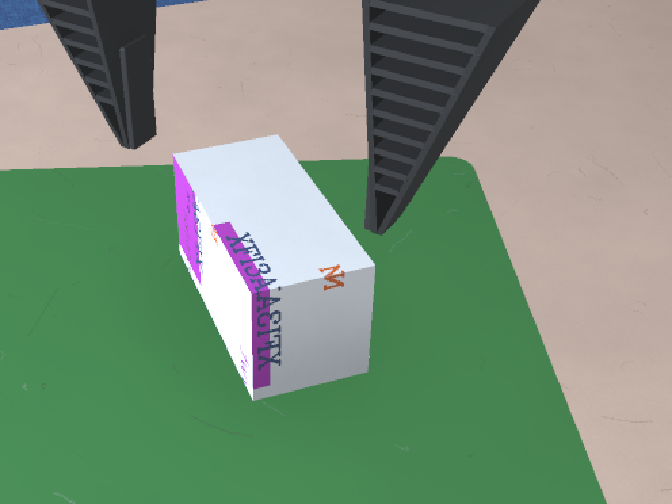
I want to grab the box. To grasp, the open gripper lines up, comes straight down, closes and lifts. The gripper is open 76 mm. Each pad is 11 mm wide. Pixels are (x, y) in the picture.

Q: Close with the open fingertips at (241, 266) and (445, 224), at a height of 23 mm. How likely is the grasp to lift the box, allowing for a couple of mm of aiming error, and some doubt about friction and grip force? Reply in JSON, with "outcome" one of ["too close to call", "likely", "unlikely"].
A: {"outcome": "unlikely"}
